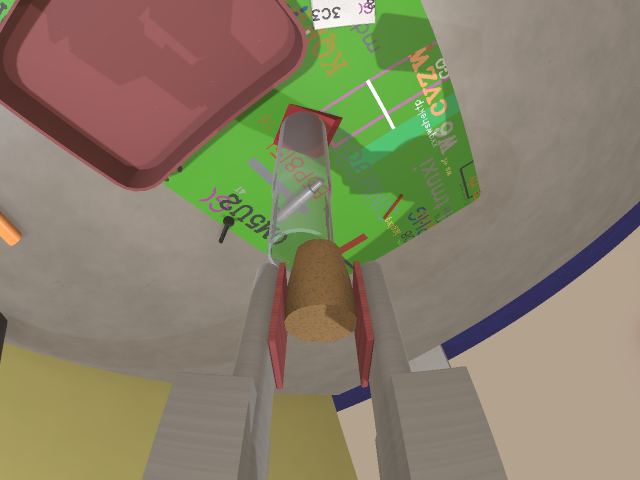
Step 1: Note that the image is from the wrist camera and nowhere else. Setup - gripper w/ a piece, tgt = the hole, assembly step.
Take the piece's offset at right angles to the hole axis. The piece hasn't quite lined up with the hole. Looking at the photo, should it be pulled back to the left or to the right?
It should be pulled back to the left.

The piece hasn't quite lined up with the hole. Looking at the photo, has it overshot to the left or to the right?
It has overshot to the right.

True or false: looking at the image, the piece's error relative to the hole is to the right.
True
